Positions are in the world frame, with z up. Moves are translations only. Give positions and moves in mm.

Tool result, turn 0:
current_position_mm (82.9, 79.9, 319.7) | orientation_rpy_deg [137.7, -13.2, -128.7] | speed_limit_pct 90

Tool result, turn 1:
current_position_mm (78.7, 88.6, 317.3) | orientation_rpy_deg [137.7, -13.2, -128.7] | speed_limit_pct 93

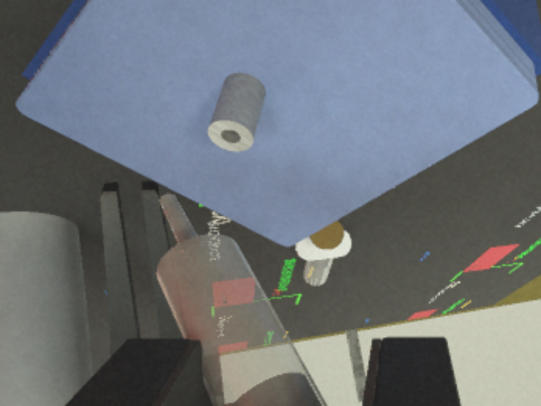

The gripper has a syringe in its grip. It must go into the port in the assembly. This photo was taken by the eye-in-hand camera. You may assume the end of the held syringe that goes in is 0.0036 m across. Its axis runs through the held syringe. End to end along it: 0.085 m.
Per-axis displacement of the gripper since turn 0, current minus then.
(-4.2, 8.7, -2.4)
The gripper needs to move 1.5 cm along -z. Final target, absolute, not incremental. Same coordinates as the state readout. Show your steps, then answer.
Now at (78.7, 88.6, 317.3)
Move by (0.0, 0.0, -15.0)
x: 78.7 + 0.0 = 78.7
y: 88.6 + 0.0 = 88.6
z: 317.3 - 15.0 = 302.3
=> (78.7, 88.6, 302.3)
